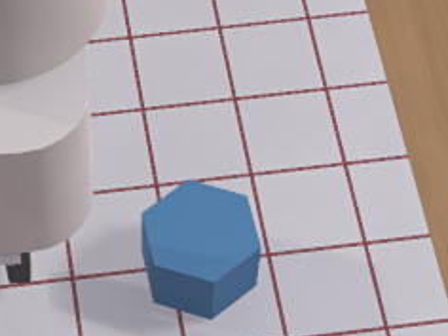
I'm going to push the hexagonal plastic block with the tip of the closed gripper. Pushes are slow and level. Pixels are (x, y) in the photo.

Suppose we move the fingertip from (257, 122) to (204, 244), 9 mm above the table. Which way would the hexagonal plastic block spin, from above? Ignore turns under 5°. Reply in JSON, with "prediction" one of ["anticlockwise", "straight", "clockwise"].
{"prediction": "straight"}

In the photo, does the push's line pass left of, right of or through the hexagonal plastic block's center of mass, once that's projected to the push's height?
Through it

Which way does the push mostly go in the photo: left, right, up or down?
down
